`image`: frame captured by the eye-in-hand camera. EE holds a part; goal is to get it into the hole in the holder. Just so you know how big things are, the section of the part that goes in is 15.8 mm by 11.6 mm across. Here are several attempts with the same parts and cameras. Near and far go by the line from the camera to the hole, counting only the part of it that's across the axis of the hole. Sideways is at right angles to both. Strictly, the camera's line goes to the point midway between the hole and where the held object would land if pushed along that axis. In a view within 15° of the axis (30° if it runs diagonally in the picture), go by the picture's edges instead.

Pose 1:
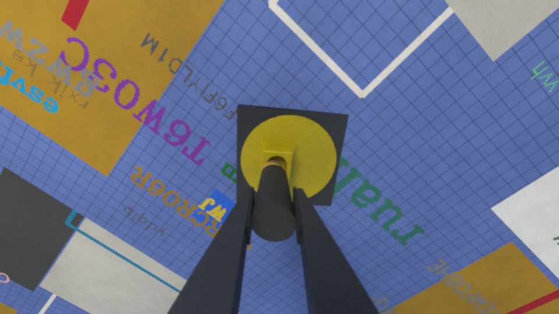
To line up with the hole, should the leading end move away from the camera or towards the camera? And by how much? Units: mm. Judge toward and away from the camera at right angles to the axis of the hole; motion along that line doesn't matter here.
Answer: Towards, 0.9 mm
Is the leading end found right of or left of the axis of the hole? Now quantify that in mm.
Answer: Left, 1.5 mm
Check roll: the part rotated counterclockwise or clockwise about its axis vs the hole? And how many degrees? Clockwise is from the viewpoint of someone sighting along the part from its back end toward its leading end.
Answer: Counterclockwise, 25°
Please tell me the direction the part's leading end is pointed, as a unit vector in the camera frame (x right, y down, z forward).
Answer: [-0.01, -0.47, 0.88]
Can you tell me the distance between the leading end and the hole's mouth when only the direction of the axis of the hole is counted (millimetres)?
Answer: 1.3 mm

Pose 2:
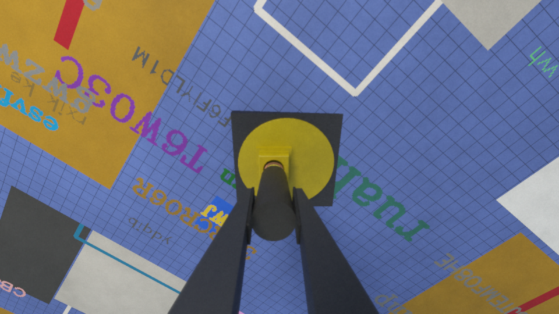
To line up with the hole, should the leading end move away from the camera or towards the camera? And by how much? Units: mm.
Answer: Towards, 0.3 mm
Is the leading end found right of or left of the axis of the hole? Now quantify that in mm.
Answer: 0.0 mm
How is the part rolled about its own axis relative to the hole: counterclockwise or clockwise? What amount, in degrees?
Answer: 0°
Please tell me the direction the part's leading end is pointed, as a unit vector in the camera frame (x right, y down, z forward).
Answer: [-0.02, -0.42, 0.91]
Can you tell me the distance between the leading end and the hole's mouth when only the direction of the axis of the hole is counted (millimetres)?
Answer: 0.2 mm

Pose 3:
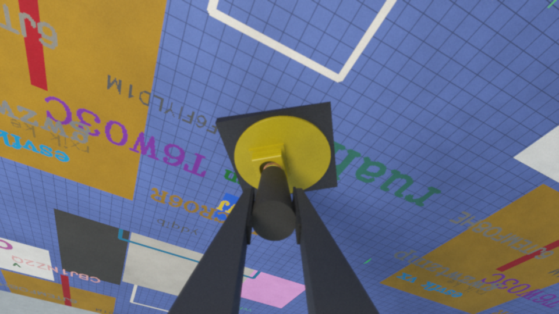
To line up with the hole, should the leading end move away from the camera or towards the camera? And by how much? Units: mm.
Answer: Away, 0.5 mm
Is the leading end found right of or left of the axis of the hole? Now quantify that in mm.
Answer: Right, 2.1 mm
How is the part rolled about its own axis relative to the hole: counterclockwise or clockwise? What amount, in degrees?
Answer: Counterclockwise, 3°
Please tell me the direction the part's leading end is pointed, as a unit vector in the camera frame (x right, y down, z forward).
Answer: [-0.02, -0.42, 0.91]
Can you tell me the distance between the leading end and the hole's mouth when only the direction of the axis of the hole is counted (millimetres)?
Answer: 1.8 mm

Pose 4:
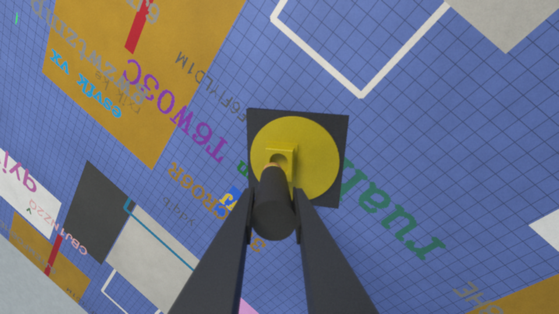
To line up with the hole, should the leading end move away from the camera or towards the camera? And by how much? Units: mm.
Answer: Away, 0.2 mm
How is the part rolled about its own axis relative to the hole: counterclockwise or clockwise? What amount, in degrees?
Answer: Counterclockwise, 14°
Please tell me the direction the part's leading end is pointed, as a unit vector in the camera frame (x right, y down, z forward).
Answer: [-0.02, -0.42, 0.91]
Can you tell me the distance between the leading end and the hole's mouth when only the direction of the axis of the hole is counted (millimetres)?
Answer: 13.4 mm

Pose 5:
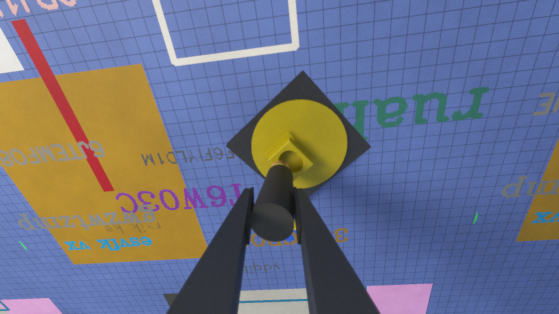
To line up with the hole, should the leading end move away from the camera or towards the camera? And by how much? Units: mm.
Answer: Towards, 3.1 mm
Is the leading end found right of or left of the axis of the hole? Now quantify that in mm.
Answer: Left, 6.8 mm
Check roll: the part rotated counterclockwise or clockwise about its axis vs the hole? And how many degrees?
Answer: Clockwise, 30°
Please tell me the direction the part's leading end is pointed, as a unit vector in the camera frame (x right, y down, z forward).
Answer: [0.10, -0.46, 0.88]
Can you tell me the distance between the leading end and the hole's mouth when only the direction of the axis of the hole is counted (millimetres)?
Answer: 5.0 mm

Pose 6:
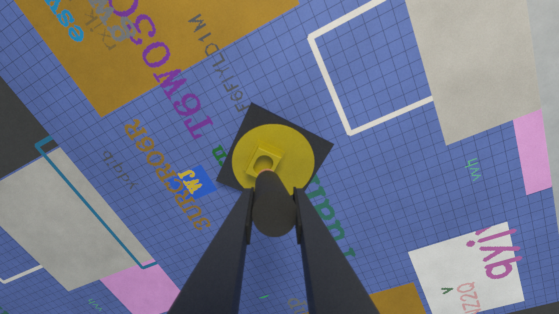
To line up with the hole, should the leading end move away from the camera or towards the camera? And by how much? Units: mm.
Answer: Away, 3.2 mm
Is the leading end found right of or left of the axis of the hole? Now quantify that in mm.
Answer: Right, 3.4 mm
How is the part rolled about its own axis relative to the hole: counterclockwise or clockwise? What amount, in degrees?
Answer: Counterclockwise, 37°
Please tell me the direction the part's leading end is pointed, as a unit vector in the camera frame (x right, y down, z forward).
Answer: [-0.12, -0.24, 0.96]
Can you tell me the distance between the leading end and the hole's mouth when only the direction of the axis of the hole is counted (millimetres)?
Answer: 26.1 mm
